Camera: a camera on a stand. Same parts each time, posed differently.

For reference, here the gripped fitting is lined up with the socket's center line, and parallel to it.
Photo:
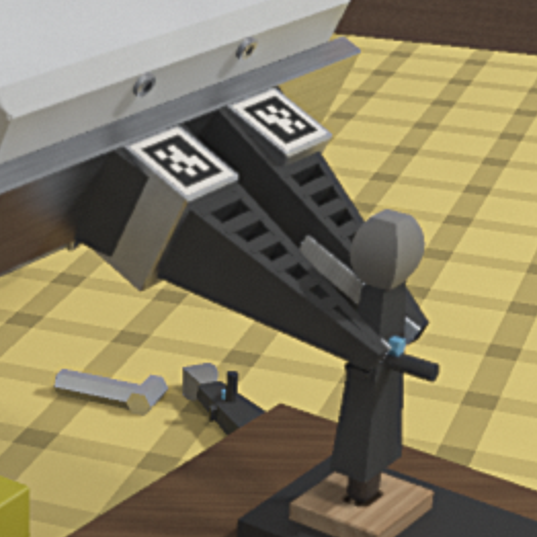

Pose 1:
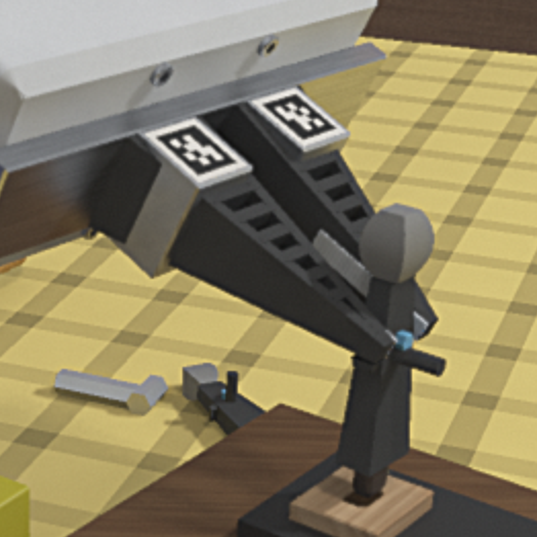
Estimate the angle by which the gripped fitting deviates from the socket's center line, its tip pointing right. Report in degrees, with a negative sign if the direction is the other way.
-1
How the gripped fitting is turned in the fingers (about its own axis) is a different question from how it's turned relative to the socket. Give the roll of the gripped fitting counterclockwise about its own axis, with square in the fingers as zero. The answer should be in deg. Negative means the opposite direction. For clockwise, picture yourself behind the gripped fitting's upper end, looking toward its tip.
0
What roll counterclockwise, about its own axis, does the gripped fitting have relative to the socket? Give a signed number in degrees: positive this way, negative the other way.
-3
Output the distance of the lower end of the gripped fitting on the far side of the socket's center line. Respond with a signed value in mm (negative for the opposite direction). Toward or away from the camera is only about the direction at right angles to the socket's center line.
2
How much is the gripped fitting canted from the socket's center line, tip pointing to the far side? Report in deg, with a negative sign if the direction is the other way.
-2
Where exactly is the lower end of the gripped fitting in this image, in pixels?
[368, 490]
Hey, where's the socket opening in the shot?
[362, 495]
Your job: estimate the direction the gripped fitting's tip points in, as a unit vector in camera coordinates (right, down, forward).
[-0.02, 0.89, 0.46]

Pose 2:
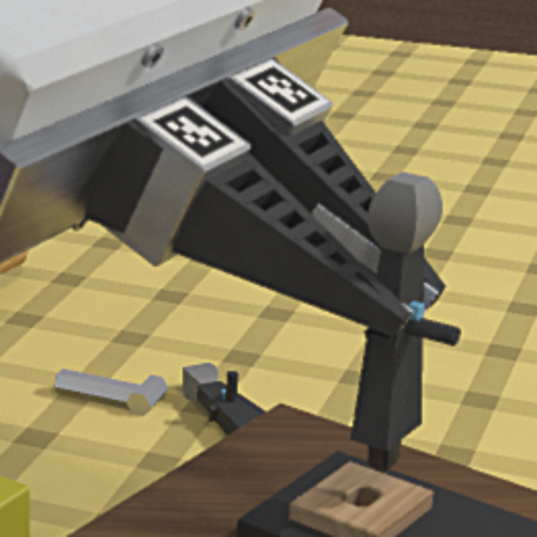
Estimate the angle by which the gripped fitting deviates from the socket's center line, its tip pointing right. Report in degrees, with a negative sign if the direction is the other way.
1
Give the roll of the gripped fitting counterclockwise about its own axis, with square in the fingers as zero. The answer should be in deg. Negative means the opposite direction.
-3
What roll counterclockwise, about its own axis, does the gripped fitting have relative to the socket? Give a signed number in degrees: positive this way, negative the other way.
2
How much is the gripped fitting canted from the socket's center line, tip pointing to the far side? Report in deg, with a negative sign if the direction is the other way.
0
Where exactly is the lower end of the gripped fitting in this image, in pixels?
[383, 465]
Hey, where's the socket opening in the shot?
[362, 495]
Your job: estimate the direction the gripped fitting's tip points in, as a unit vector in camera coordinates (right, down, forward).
[0.01, 0.88, 0.48]

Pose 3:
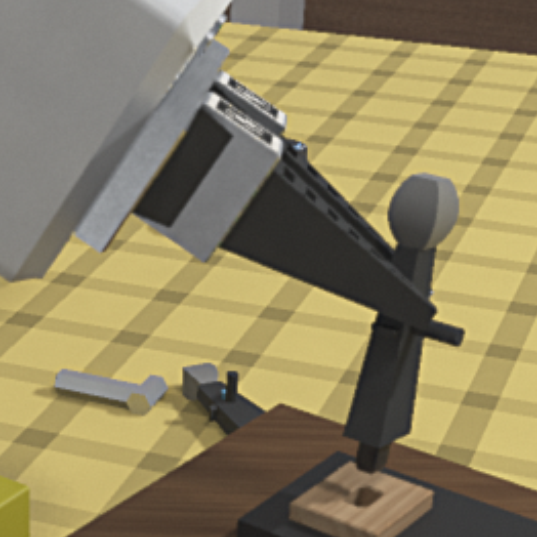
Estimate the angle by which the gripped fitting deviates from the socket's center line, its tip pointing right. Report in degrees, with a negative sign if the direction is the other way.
-6
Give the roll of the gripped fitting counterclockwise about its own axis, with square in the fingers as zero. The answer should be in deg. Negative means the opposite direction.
-28
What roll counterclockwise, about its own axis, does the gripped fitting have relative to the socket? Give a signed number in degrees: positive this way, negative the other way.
3
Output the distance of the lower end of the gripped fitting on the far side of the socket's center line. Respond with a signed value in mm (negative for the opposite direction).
2
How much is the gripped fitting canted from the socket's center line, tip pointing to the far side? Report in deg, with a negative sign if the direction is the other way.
-9
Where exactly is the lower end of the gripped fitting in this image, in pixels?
[369, 469]
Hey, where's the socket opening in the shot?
[362, 495]
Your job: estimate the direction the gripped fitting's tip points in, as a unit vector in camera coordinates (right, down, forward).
[-0.13, 0.92, 0.36]

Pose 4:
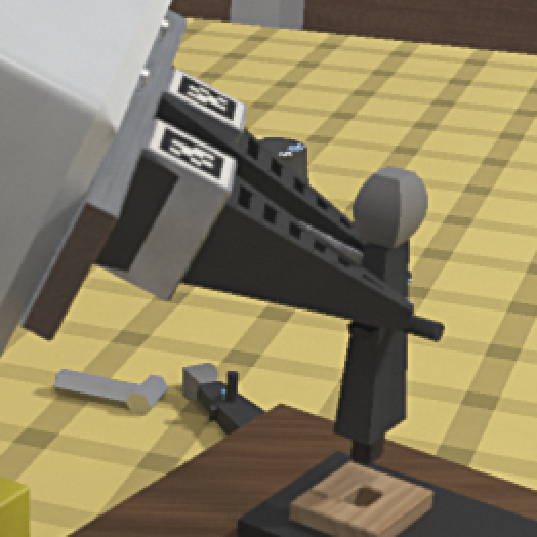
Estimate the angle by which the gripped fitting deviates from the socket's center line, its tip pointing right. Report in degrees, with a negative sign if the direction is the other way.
0
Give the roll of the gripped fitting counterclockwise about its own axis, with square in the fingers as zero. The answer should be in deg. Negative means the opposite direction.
-31
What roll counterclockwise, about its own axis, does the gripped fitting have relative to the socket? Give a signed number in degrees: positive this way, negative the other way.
0
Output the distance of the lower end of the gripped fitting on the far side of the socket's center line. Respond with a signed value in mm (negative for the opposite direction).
0
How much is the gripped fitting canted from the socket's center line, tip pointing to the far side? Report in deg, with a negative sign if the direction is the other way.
0
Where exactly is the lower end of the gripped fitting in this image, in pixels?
[366, 459]
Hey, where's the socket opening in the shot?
[362, 495]
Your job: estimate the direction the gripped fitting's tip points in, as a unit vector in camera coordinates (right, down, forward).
[0.00, 0.87, 0.49]

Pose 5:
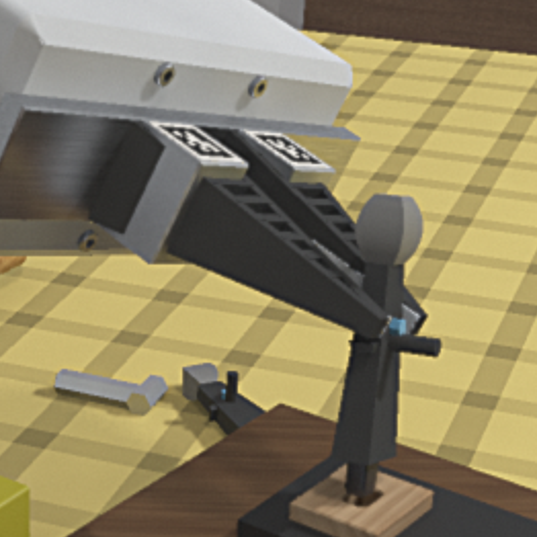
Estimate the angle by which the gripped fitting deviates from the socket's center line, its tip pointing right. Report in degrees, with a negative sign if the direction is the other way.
-1
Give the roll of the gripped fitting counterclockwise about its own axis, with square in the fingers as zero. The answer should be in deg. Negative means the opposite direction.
7
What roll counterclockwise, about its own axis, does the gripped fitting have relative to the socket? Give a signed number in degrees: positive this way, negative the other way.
6
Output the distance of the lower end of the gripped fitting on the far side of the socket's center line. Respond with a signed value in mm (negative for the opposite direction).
-1
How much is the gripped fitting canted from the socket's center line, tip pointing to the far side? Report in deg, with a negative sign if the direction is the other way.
-18
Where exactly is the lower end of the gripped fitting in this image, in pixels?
[359, 493]
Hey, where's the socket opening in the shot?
[362, 495]
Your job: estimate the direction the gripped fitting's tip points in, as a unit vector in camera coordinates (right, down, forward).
[-0.08, 0.98, 0.20]

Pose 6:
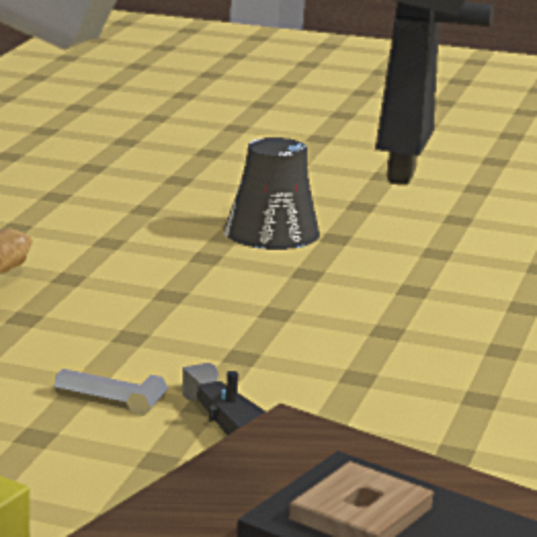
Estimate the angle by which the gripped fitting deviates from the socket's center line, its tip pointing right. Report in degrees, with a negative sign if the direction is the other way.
0
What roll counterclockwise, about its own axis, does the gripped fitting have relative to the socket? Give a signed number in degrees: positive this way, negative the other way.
19
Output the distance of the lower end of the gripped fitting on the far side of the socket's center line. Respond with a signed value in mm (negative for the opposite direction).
2
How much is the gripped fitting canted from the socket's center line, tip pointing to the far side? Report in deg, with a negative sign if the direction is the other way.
0
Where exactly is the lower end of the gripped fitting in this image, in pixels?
[400, 180]
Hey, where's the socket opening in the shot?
[362, 495]
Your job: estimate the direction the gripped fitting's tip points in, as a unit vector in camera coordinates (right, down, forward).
[-0.01, 0.87, 0.49]

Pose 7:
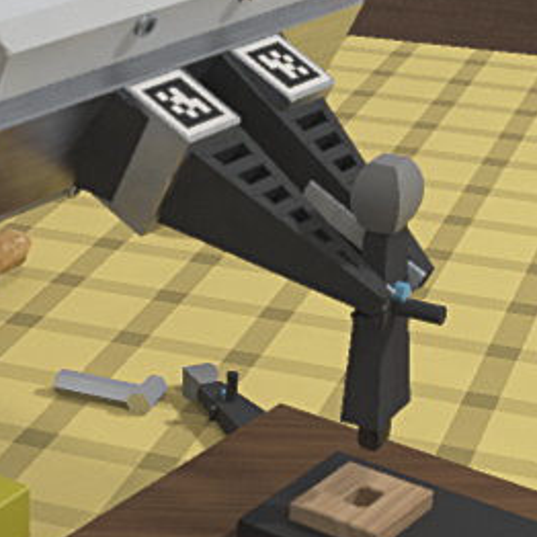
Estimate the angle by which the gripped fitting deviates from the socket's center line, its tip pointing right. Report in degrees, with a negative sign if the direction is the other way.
2
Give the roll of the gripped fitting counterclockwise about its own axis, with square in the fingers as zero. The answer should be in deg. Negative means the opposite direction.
4
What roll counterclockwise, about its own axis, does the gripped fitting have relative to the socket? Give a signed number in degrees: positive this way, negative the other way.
4
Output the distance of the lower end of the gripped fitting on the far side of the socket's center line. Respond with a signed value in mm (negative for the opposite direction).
2
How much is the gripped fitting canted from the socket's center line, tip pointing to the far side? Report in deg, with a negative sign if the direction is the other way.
2
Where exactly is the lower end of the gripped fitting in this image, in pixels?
[373, 443]
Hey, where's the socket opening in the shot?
[362, 495]
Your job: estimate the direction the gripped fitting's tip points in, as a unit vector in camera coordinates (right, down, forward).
[0.04, 0.86, 0.51]
